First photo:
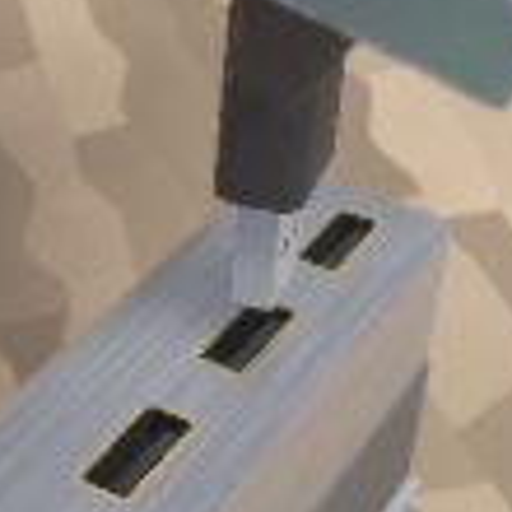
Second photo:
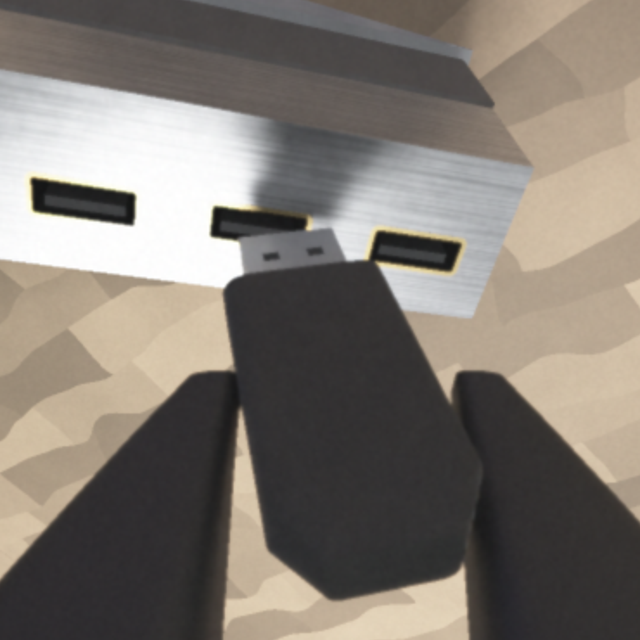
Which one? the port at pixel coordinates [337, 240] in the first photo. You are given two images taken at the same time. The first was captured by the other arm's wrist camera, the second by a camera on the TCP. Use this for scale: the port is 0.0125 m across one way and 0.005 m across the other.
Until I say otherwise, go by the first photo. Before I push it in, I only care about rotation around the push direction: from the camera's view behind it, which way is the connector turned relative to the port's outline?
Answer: Counterclockwise

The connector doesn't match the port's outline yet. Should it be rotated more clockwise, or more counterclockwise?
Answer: It should be rotated more clockwise.

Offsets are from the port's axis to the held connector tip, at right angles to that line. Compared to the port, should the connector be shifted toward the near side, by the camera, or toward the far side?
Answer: Toward the far side, 16.6 mm.

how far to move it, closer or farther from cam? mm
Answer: farther, 16.6 mm

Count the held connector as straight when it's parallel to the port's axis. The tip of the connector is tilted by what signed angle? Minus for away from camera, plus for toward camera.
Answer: +7°

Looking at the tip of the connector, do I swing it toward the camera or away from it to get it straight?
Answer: Away

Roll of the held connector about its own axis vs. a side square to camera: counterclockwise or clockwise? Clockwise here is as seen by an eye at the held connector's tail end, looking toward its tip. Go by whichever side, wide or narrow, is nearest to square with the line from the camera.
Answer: Clockwise
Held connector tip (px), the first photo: [264, 281]
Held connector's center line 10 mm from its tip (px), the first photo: [273, 194]
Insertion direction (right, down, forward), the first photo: [-0.11, 0.82, 0.56]
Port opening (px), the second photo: [415, 251]
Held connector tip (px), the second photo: [286, 247]
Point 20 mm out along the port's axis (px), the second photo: [446, 340]
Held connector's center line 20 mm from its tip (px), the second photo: [317, 339]
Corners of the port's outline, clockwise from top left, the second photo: [376, 228], [463, 242], [451, 272], [367, 260]
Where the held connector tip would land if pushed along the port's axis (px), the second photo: [284, 229]
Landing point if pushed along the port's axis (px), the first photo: [261, 316]

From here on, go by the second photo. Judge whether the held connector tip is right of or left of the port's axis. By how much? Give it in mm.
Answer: 16.4 mm left

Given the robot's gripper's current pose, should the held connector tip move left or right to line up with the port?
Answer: Right
